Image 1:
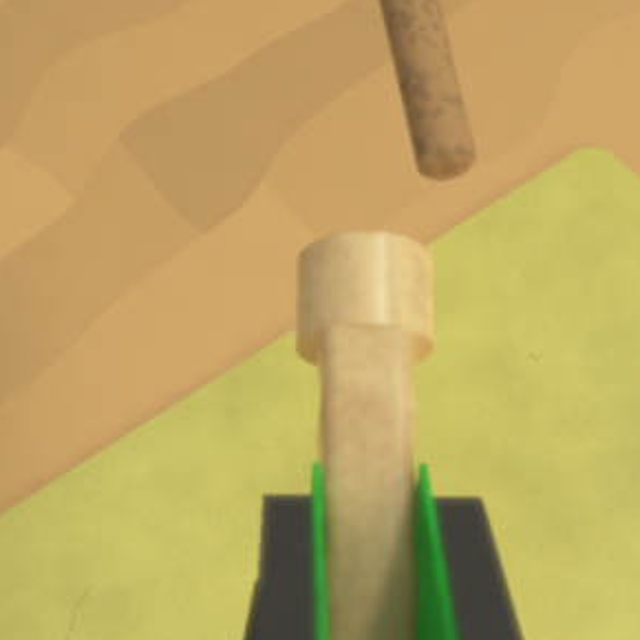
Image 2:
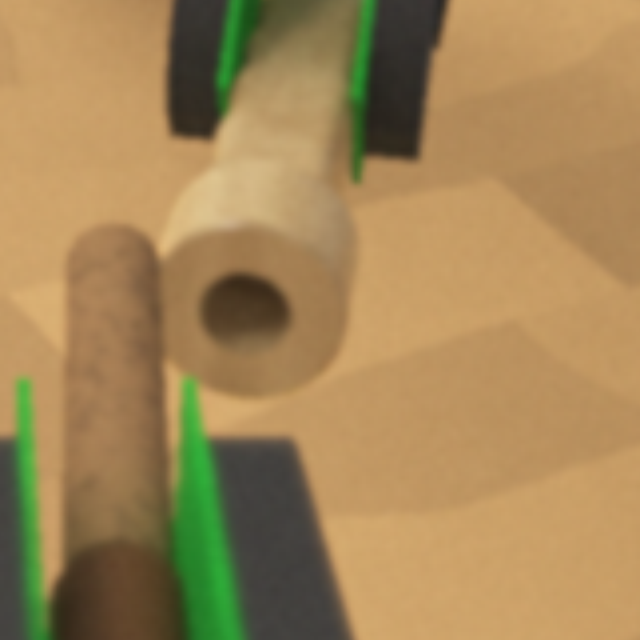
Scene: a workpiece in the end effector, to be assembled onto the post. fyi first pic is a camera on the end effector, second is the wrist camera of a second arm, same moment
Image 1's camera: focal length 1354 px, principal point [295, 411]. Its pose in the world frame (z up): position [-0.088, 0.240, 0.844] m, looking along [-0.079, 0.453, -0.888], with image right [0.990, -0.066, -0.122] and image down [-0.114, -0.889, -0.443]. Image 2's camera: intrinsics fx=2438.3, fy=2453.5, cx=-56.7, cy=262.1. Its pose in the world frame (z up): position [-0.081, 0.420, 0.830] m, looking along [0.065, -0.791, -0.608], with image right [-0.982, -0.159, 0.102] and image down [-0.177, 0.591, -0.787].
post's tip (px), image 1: [448, 169]
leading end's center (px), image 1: [363, 258]
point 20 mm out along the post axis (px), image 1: [499, 385]
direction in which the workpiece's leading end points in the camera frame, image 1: [0.01, -0.95, 0.32]
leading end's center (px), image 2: [245, 314]
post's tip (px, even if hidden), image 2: [112, 258]
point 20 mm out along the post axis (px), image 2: [110, 109]
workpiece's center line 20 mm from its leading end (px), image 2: [283, 168]
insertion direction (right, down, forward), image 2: [-0.05, 0.47, -0.88]
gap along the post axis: 4.5 mm
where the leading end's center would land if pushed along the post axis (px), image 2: [249, 352]
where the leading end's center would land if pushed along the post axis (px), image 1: [354, 213]
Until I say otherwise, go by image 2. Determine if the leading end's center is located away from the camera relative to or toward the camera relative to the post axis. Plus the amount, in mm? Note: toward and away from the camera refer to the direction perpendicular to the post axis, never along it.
away, 6.6 mm
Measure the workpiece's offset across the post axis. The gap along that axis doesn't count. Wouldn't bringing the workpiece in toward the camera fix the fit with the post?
Yes
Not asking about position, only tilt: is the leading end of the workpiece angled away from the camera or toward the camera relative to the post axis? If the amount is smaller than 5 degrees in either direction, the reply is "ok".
ok
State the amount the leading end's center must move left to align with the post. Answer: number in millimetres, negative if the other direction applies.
7.3
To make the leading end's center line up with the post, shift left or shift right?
left
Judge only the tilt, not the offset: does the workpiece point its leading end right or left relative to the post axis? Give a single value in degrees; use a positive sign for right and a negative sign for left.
-10
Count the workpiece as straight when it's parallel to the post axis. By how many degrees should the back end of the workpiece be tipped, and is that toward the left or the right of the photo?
10°, toward the left.
